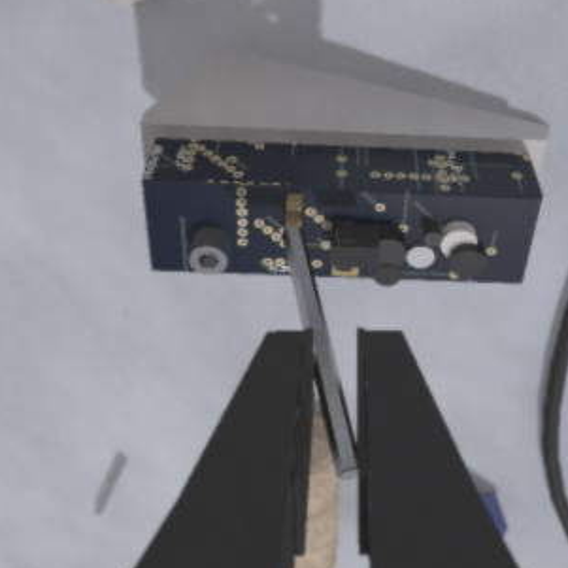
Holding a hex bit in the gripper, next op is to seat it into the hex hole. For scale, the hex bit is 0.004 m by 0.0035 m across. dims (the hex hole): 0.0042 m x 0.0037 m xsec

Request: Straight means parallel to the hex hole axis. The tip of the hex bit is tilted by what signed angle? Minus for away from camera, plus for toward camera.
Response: +8.6°
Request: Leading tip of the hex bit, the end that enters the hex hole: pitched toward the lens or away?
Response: Toward the lens
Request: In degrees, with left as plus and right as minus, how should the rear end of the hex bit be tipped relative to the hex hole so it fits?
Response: +14.6°
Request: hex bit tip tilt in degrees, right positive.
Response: -14.6
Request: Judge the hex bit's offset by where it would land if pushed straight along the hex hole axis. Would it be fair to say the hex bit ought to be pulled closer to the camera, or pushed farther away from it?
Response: pushed
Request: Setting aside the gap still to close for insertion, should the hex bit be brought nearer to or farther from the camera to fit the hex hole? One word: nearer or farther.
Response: farther
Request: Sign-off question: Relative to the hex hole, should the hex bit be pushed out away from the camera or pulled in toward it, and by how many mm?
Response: Out away from the camera, 11.7 mm
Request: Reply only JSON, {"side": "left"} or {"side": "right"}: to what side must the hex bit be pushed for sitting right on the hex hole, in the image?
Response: {"side": "left"}
